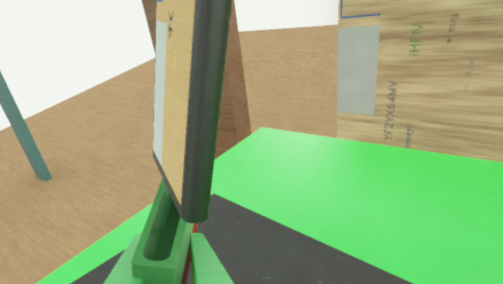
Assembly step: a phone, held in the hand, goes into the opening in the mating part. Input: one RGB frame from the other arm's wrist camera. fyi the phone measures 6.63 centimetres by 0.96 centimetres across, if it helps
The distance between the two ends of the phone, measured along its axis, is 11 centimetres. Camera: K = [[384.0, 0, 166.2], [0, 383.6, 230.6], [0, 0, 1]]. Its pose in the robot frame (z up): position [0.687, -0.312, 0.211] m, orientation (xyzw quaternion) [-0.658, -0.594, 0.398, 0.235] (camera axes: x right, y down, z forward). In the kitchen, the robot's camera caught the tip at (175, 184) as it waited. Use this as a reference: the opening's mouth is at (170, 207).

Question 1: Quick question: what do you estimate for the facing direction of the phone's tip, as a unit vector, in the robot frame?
[0.10, -0.28, -0.95]
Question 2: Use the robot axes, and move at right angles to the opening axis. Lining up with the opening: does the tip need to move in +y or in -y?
-y
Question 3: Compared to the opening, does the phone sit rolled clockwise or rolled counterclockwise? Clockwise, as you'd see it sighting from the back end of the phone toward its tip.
counterclockwise
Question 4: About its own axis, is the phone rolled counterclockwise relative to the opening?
yes
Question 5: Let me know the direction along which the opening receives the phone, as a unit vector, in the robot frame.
[-0.04, -0.22, -0.97]
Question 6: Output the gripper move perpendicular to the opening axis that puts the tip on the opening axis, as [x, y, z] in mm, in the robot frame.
[1.0, -2.2, 0.5]
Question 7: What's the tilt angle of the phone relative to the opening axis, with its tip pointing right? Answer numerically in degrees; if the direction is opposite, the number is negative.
-4
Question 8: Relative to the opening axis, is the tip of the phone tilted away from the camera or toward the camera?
toward
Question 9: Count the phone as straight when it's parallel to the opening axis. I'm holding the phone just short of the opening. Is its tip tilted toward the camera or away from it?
Toward the camera.
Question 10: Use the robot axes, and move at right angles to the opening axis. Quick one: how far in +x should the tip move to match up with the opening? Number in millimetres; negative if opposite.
1.0
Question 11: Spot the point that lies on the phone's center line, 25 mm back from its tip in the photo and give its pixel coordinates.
(179, 123)
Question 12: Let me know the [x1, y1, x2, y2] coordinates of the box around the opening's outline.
[143, 168, 191, 259]
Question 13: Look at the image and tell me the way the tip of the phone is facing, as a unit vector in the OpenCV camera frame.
[-0.04, 0.86, 0.52]
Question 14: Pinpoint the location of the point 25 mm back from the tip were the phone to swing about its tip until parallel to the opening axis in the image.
(175, 126)
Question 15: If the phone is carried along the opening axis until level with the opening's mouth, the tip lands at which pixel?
(176, 205)
